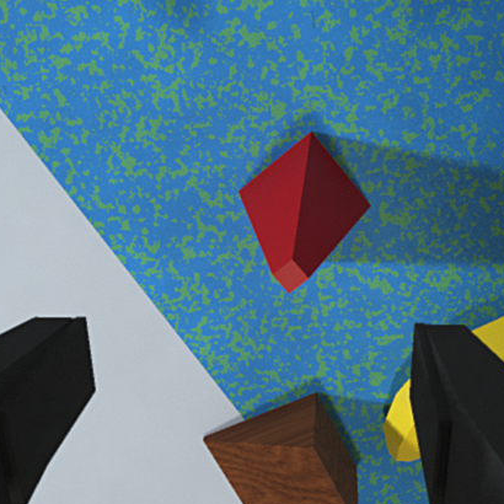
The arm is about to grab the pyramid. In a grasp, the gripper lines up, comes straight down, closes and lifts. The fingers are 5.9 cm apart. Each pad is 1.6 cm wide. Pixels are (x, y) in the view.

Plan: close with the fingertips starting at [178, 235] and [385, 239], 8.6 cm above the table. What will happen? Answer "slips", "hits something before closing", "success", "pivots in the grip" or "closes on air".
slips
